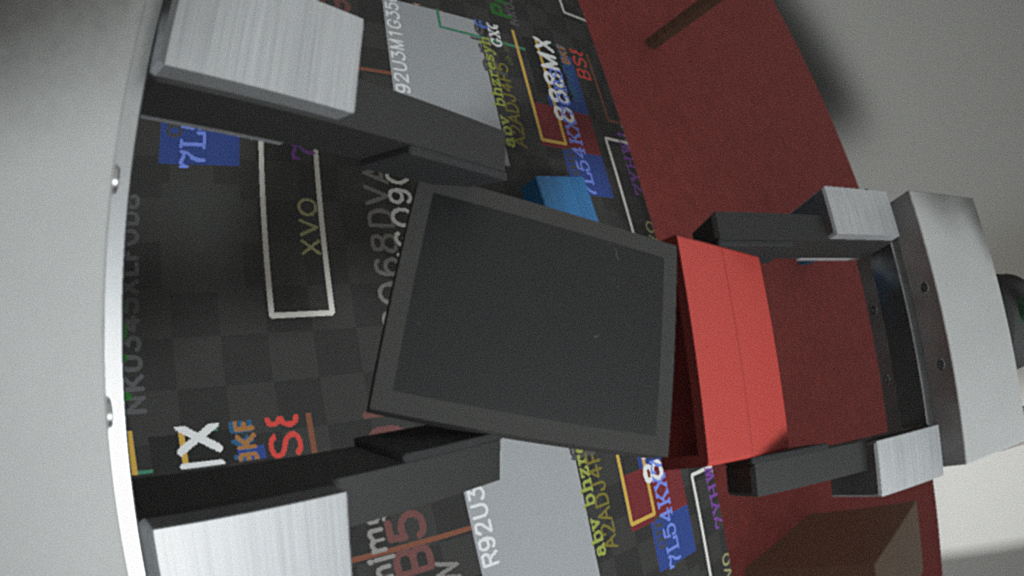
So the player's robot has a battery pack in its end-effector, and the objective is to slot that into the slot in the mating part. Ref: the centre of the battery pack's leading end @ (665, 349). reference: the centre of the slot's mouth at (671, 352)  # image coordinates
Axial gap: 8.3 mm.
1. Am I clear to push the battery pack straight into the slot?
No. Tilt the battery pack's rear end 8° down in the image and 16° towards the camera, pivoting on its leading end. Shift the battery pack 1 mm down in the image and 4 mm away from the camera. Then push it straight in.
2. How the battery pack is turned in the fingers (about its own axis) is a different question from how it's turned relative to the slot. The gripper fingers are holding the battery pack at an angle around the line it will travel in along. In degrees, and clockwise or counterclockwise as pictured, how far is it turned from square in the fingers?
17 degrees, counterclockwise
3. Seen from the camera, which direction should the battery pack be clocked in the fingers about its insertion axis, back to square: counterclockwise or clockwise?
clockwise
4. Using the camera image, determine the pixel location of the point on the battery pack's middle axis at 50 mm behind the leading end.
(515, 316)
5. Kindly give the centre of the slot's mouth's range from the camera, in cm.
18.7 cm
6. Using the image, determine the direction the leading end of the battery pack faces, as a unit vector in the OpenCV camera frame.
[0.94, 0.23, 0.25]
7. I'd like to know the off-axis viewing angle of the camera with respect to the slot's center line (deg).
42°
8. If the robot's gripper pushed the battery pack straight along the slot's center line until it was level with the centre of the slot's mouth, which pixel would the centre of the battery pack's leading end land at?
(681, 350)
